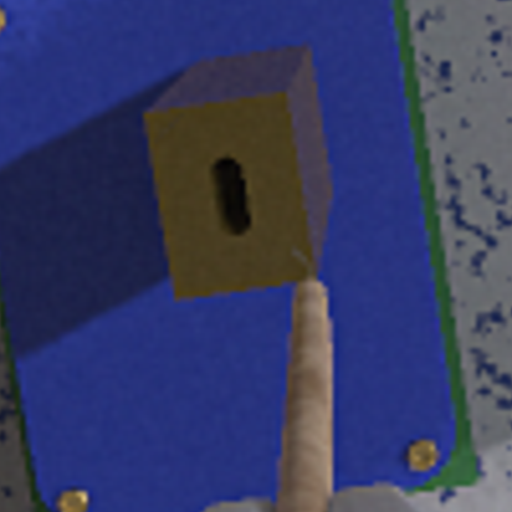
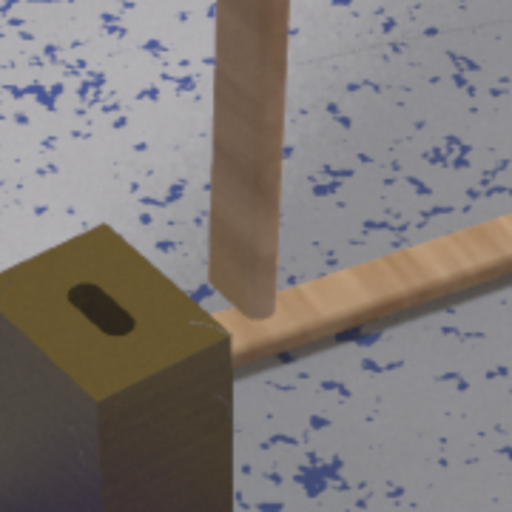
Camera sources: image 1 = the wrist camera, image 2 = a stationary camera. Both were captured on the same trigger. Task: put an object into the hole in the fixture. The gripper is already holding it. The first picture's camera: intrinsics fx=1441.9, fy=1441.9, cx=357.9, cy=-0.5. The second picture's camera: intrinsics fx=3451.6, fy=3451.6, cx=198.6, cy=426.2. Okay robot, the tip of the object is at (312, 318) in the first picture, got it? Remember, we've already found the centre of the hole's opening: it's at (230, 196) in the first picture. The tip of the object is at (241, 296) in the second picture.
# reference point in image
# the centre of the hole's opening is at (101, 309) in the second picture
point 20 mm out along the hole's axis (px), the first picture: (208, 240)
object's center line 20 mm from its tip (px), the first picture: (310, 379)
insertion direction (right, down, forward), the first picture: [0.02, -0.08, 1.00]
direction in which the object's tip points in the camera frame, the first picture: [-0.02, -0.08, 1.00]
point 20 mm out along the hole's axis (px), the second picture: (94, 155)
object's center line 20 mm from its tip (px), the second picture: (247, 134)
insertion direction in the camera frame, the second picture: [0.01, 0.73, 0.68]
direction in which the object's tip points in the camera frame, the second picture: [-0.02, 0.75, 0.66]
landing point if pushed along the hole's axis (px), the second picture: (241, 348)
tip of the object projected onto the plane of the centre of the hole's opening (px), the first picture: (315, 300)
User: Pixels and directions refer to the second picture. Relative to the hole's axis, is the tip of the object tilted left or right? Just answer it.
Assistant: left
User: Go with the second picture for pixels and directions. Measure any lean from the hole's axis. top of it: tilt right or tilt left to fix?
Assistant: left
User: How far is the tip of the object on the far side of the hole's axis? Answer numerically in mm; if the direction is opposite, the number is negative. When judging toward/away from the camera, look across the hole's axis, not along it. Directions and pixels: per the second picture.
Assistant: -6.5
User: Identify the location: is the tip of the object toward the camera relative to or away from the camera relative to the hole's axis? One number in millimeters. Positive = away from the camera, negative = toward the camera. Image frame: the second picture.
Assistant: -6.5
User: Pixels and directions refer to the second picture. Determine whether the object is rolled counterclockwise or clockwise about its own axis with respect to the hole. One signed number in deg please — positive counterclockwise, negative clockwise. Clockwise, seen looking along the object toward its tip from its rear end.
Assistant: -2
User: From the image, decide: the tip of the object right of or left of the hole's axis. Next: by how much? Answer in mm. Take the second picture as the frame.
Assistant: 14.1 mm right
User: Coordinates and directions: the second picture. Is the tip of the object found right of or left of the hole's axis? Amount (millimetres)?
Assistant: 14.1 mm right
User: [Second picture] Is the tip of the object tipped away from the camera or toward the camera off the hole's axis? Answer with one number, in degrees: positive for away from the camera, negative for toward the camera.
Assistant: -1
